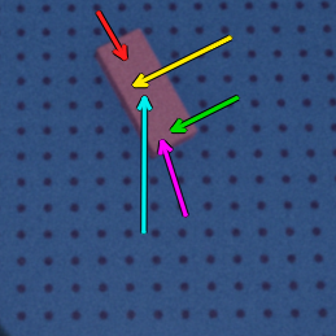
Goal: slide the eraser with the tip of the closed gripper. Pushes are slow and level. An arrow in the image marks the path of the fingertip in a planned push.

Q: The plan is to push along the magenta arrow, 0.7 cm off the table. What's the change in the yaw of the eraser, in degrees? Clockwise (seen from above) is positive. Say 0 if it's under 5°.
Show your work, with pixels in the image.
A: The push goes from (185, 215) to (162, 141).
In the image, it goes mostly up.
The center of mass is at (145, 93).
The push's line passes through the center of mass.
Pushing up, through the center of mass, slides it with almost no turn.
Answer: 0
